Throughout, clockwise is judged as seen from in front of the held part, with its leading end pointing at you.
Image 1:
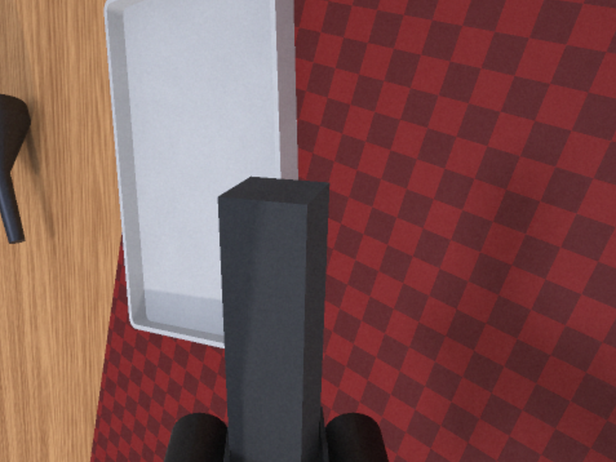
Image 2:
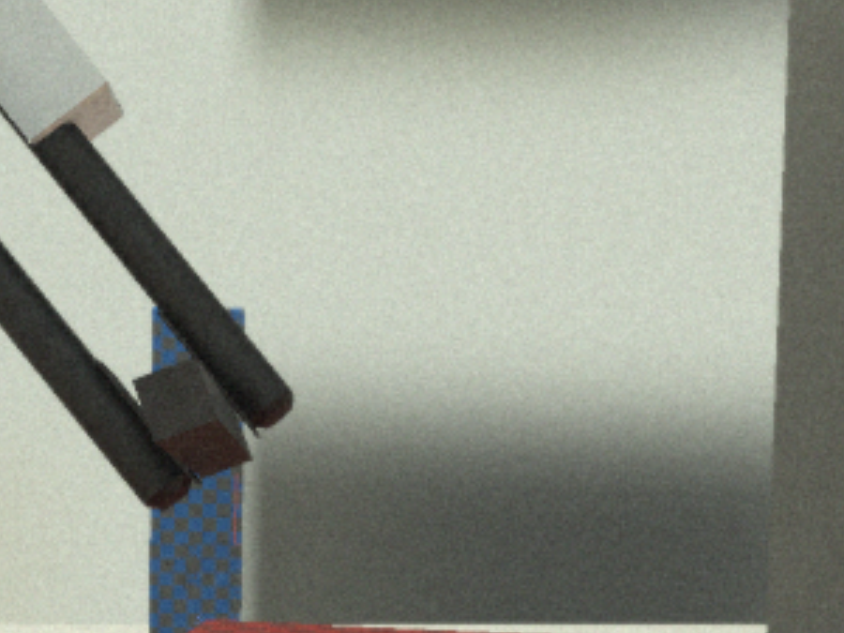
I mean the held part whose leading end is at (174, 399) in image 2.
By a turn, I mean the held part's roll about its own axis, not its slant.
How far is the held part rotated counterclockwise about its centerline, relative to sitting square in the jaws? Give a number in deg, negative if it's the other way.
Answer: -18

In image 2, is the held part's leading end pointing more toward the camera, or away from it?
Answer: Toward
